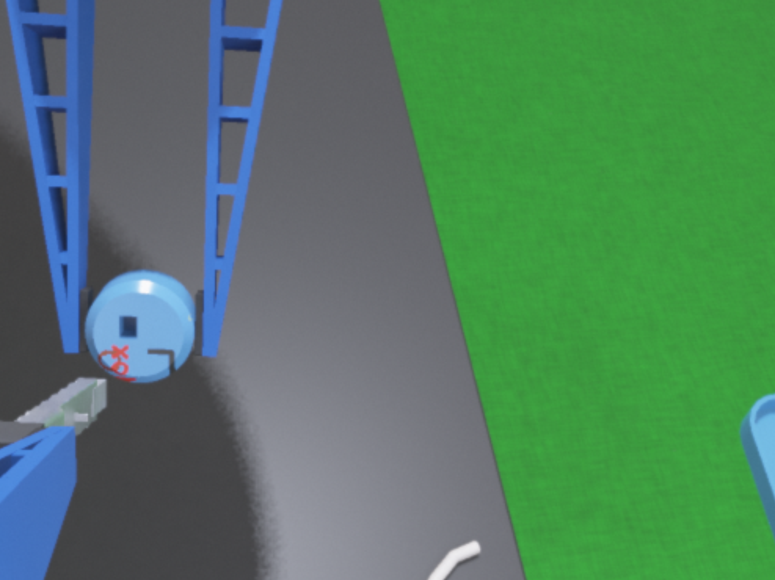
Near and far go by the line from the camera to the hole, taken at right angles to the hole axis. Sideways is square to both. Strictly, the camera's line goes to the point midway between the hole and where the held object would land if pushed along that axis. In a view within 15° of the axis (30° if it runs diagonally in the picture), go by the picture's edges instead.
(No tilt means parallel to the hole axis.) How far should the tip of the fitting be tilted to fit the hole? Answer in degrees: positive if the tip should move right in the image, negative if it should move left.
-8°
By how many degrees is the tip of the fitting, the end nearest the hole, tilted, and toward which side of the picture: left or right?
8° to the right
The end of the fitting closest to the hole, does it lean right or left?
It leans right.
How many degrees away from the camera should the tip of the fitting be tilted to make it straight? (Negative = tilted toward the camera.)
-4°
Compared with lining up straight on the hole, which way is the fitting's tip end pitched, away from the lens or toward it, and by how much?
Away from the lens, 4°
